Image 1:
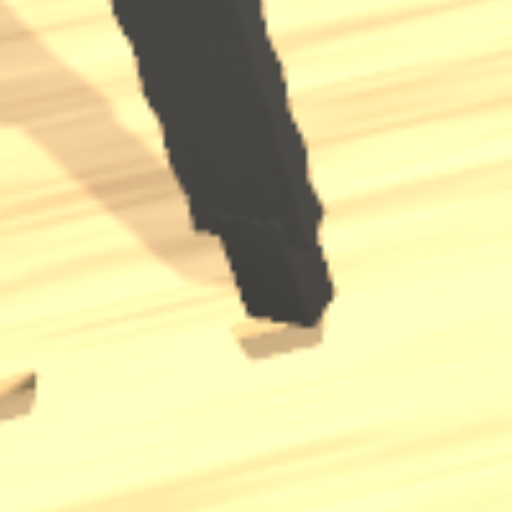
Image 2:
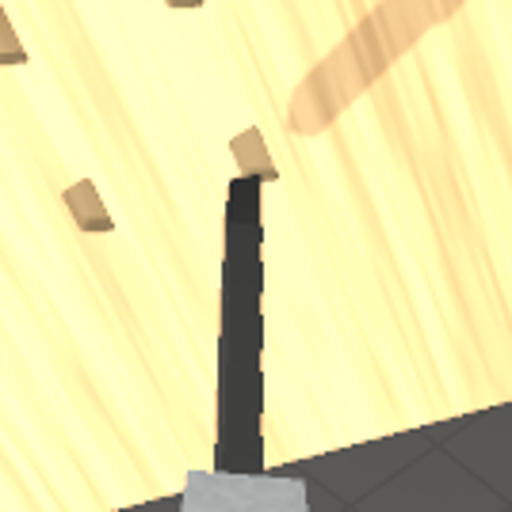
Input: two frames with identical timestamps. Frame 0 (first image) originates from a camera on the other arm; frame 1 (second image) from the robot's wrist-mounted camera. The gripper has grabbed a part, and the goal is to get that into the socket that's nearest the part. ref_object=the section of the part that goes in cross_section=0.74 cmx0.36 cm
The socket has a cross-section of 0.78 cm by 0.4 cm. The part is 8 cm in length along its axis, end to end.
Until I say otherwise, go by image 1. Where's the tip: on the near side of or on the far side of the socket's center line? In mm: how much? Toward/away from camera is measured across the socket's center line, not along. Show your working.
Image 1: tip at (286, 304), socket at (280, 331)
Image 2: tip at (242, 199), socket at (252, 157)
Let g be the gap along the axis, d the offset away from image 1's camera, and s the offset to the right in image 1
s ≈ 1.1 mm
In image 1 it looks 1.9 mm out along the axis: 0.52 g + 0.85 d = 1.9
In image 2 it looks 4.7 mm out along the axis: 0.53 g - 0.32 d + 0.79 s = 4.7
Solving: g = 6.3 mm, d = -1.6 mm
Answer: 1.6 mm to the near side
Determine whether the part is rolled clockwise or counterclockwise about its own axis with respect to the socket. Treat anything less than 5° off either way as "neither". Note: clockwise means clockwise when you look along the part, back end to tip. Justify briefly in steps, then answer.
Across its tip, its midline runs from (242, 297) to (330, 312)
Matched to the socket, that would run from (242, 316) to (331, 293)
So it's rolled about 27° clockwise
Answer: clockwise
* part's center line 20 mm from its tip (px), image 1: (241, 165)
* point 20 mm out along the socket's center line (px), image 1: (242, 198)
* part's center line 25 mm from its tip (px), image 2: (240, 331)
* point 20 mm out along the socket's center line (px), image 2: (252, 257)
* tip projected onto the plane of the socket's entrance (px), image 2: (242, 169)
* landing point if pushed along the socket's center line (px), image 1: (297, 344)
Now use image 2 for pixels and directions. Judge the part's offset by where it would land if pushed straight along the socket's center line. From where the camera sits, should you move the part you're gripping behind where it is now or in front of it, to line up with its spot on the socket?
In front
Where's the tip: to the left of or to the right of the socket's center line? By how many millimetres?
1.1 mm left
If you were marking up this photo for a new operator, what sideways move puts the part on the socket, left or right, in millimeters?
Right, 1.1 mm
